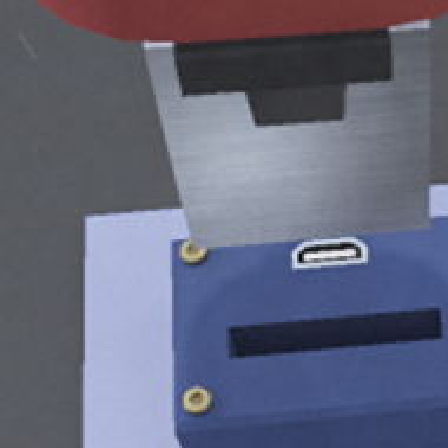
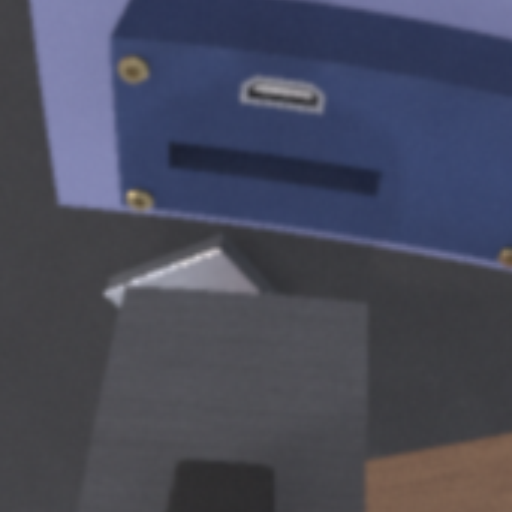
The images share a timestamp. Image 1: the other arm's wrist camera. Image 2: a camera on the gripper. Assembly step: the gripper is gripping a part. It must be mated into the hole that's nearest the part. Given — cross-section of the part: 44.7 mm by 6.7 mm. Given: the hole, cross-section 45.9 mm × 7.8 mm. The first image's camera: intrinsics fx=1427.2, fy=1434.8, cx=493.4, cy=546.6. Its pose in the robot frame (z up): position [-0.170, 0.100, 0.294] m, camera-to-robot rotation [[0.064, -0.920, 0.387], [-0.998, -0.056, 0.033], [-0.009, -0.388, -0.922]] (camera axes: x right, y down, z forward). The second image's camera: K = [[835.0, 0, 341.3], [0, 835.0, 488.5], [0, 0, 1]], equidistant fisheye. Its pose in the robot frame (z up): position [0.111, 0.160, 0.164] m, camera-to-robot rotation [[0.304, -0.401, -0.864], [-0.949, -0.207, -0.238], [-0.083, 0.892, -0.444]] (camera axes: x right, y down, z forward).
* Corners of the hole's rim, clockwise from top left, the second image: (168, 141), (383, 171), (376, 197), (168, 168)
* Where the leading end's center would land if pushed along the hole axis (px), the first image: (333, 331)
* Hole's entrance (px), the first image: (335, 332)
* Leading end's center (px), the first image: (311, 225)
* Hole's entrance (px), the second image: (273, 168)
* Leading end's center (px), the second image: (245, 303)
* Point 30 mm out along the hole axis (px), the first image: (317, 251)
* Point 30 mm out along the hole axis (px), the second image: (253, 271)
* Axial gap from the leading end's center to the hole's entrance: 38 mm
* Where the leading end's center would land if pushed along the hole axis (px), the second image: (273, 167)
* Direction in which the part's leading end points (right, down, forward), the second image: [0.03, -0.88, 0.47]
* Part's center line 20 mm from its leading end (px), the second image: (235, 392)
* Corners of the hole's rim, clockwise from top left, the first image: (227, 327), (440, 307), (443, 338), (228, 358)
